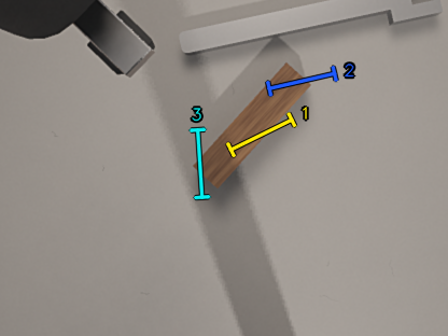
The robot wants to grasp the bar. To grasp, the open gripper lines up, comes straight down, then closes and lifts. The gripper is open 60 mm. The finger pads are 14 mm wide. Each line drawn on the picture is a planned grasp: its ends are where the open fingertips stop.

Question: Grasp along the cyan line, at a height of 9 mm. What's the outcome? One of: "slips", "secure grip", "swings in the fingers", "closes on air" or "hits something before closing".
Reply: slips
